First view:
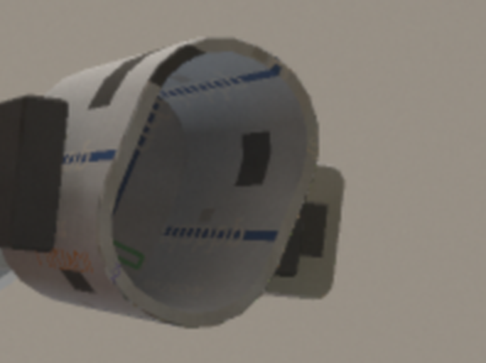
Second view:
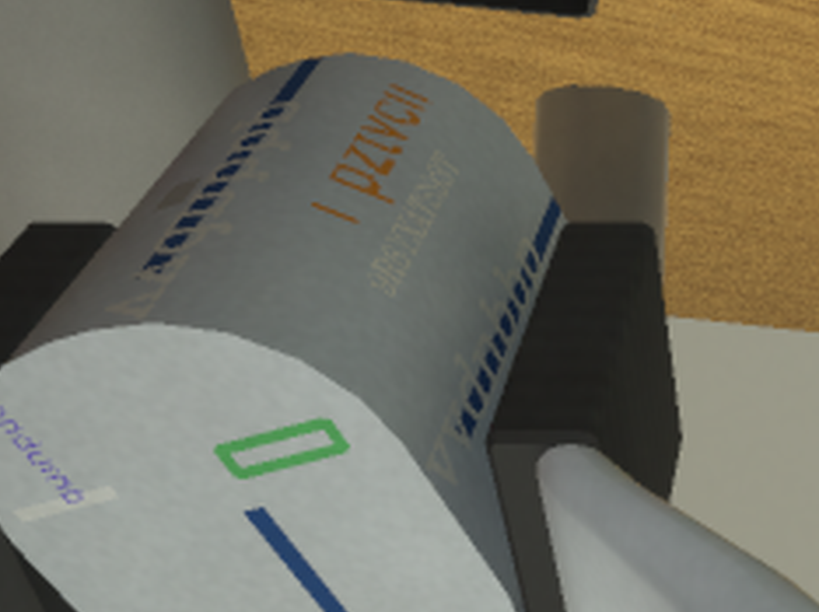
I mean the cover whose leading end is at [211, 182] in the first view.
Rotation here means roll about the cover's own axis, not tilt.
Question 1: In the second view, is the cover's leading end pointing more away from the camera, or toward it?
Away
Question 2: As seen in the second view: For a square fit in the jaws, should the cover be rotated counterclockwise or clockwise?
Clockwise
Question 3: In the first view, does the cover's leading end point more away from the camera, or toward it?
Toward
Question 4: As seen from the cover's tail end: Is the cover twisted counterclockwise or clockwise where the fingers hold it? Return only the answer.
Counterclockwise
